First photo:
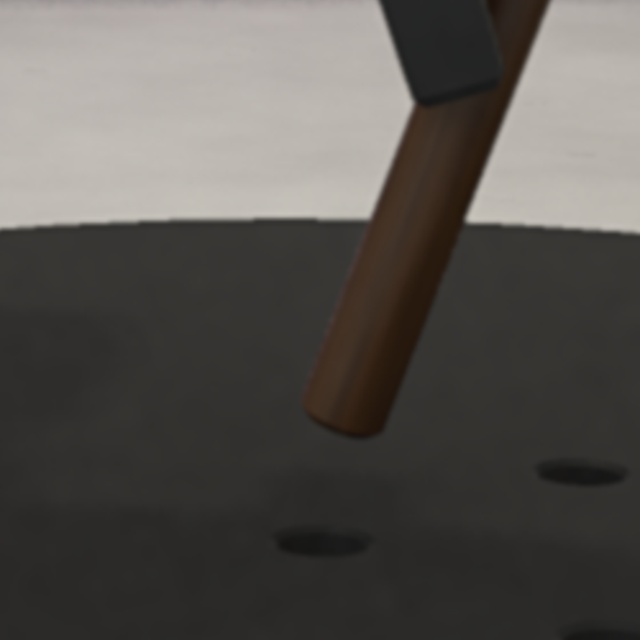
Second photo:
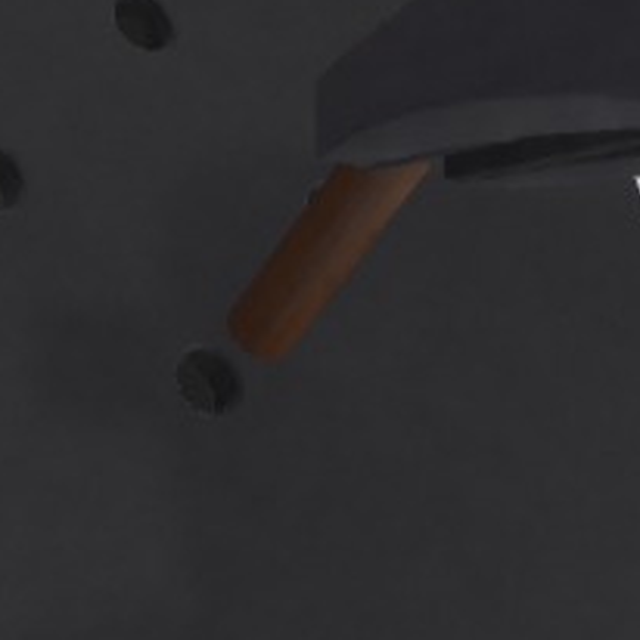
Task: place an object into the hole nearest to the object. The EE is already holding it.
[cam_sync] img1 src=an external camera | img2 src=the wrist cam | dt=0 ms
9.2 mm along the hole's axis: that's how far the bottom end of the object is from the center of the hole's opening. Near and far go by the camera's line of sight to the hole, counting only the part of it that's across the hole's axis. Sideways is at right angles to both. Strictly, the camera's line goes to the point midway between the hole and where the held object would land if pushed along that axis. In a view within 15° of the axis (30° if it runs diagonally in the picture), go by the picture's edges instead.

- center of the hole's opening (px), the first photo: [322, 540]
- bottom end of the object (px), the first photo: [339, 423]
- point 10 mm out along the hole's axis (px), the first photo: [325, 414]
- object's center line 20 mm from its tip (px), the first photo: [431, 183]
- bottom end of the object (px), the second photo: [253, 337]
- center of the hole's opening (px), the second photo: [209, 379]
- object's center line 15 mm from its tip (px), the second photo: [331, 234]
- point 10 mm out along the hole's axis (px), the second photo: [260, 345]
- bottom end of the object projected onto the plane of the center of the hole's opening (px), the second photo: [206, 369]
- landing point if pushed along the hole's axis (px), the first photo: [336, 540]

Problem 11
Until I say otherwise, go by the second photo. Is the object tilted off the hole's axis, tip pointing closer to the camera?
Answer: yes

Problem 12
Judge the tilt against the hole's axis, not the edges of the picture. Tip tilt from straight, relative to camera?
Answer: 12° toward the camera.

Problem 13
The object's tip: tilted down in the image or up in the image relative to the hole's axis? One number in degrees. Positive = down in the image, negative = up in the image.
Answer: 15

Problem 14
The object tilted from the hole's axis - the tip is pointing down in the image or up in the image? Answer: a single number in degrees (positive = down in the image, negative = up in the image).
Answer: 15

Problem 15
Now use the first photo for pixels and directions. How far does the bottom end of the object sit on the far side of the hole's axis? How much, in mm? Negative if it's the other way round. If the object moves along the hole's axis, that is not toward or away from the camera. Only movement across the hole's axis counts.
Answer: 0.1

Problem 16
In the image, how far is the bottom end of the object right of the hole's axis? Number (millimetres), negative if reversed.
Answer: 1.1

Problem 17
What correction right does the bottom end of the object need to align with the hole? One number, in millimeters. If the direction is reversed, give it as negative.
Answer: -1.1
